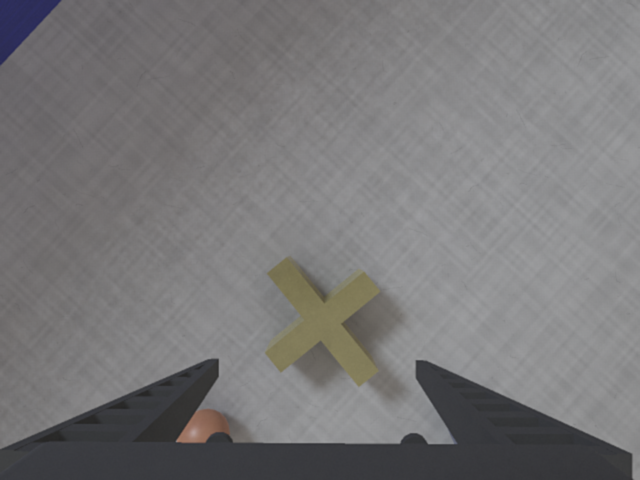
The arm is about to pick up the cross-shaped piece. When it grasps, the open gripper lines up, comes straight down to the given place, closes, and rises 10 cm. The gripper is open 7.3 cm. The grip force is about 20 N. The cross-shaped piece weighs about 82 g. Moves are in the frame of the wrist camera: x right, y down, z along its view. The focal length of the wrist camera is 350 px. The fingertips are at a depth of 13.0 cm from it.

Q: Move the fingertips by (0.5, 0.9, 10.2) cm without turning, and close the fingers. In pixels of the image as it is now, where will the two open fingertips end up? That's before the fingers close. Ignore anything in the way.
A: (271, 325) and (381, 325)

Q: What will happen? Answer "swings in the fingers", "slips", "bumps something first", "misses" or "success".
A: misses

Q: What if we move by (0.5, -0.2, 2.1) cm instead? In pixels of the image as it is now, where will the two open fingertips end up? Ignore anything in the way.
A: (245, 345) and (414, 346)

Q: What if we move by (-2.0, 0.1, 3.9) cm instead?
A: (200, 340) and (352, 341)

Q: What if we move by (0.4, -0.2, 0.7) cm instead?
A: (235, 355) and (421, 356)

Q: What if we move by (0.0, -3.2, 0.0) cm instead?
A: (219, 281) and (415, 282)

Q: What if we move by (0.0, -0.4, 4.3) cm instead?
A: (244, 328) and (391, 329)

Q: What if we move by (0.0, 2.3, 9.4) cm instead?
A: (261, 350) and (375, 351)

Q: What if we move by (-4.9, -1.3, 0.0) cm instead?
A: (87, 333) and (284, 334)
